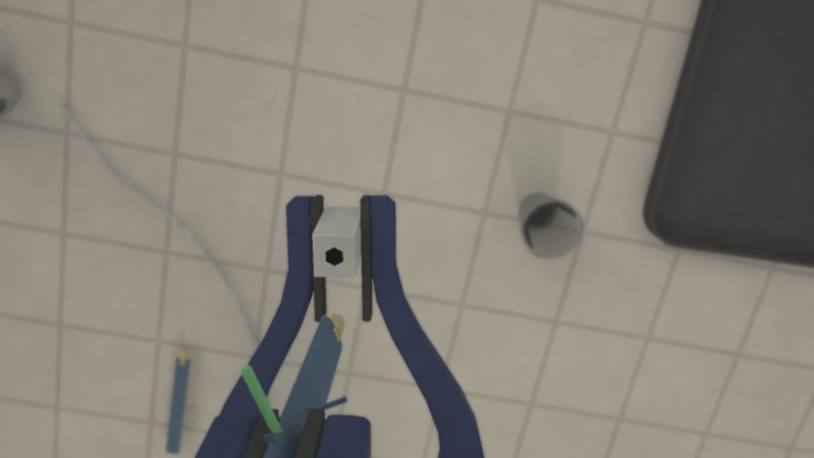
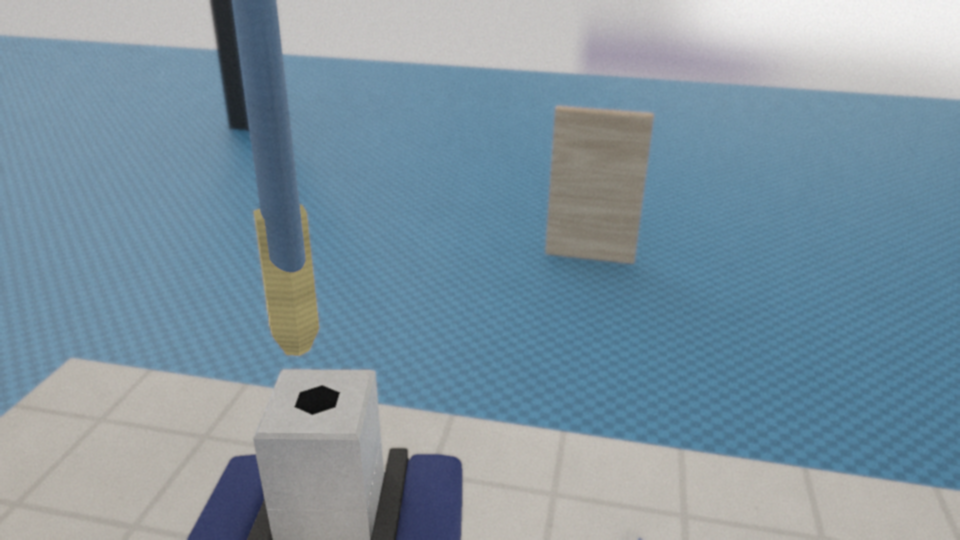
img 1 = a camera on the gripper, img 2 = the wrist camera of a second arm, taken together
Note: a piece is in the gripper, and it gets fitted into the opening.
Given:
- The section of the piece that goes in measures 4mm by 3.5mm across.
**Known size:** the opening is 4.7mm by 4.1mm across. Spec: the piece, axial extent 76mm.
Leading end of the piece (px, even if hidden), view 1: (336, 318)
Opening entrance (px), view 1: (334, 256)
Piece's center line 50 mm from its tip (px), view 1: (291, 448)
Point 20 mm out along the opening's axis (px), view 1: (322, 291)
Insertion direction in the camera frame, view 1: [0.01, -0.30, 0.95]
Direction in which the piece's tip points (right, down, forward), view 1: [0.01, -0.21, 0.98]
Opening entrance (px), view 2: (317, 399)
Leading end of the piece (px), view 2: (297, 349)
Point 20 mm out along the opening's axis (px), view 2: (291, 212)
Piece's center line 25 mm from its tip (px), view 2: (255, 9)
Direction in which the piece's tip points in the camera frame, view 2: [0.01, 0.92, 0.40]
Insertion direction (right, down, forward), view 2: [0.00, 0.87, 0.48]
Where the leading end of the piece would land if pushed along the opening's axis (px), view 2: (315, 470)
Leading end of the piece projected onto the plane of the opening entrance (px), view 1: (343, 294)
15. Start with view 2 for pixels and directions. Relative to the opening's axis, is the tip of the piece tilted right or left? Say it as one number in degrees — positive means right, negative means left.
-1.2
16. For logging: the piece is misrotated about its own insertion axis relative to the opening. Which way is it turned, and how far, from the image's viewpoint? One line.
counterclockwise 22.9 degrees
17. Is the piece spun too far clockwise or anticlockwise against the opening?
anticlockwise
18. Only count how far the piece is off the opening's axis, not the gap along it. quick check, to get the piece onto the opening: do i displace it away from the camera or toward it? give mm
away from the camera, 9.6 mm
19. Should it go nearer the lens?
No
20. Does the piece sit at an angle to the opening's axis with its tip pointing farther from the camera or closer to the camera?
Closer
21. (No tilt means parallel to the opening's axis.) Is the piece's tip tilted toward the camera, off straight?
Yes.
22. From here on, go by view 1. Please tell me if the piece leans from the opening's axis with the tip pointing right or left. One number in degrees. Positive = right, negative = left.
1.9
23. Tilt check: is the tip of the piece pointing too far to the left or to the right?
right
